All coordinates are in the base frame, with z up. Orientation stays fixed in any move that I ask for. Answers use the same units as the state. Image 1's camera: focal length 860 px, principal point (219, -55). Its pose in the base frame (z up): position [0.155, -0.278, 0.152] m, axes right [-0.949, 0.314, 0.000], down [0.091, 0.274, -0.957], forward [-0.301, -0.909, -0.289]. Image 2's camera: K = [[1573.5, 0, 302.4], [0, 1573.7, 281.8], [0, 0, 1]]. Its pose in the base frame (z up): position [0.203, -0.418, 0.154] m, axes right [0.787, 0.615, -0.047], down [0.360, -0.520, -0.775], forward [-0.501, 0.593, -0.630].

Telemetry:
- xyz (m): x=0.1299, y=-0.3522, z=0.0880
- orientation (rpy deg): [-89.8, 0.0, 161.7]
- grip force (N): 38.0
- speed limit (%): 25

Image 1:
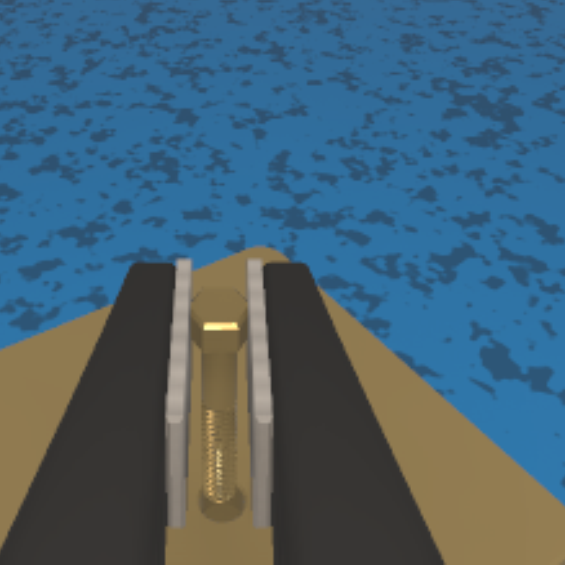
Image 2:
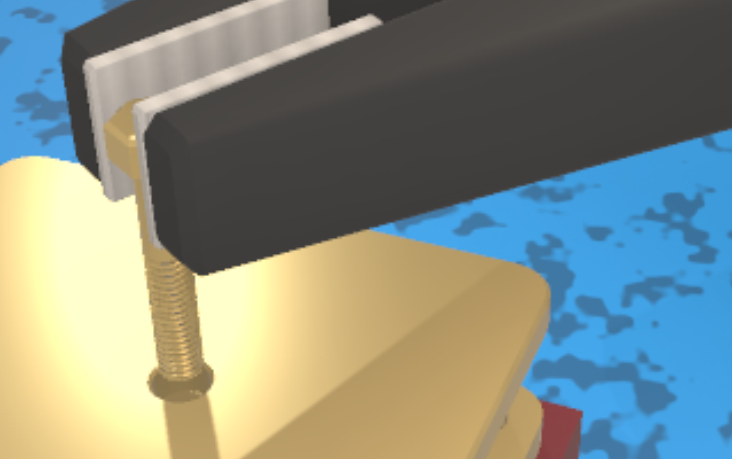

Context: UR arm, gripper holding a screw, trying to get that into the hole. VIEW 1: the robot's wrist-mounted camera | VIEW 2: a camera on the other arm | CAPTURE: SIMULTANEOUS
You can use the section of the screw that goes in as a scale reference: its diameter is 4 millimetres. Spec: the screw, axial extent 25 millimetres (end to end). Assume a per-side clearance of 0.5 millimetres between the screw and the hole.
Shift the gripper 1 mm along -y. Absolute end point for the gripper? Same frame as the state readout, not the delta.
x=0.1299, y=-0.3532, z=0.0880
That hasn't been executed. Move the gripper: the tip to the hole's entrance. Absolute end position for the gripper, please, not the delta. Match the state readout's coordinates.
x=0.1296, y=-0.3521, z=0.0863
